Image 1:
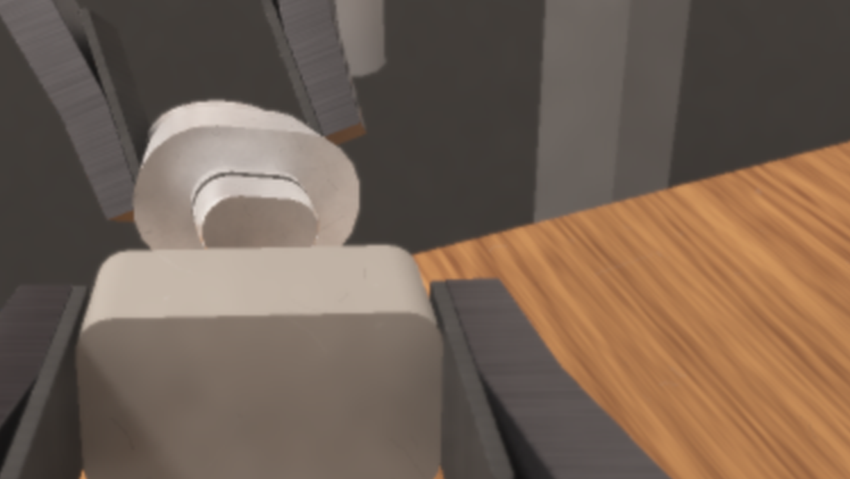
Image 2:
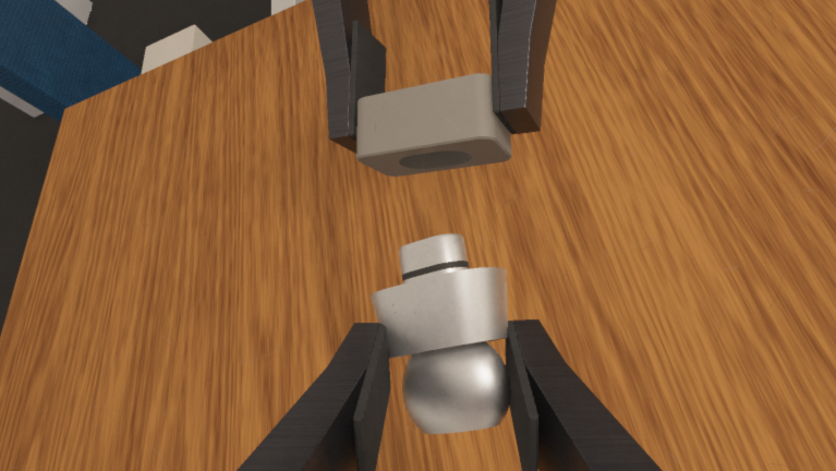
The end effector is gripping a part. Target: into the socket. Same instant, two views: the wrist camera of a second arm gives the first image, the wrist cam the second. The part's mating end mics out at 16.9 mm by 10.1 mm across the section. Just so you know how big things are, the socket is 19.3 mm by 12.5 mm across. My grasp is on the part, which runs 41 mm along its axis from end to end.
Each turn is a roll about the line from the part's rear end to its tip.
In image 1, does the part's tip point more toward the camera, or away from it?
Toward

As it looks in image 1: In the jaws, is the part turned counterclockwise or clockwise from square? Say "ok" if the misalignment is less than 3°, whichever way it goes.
Clockwise

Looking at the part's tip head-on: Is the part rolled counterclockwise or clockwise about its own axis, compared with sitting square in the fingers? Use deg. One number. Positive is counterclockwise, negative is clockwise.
-30.3

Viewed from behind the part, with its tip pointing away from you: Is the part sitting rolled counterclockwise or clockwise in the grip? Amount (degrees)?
30.3° counterclockwise
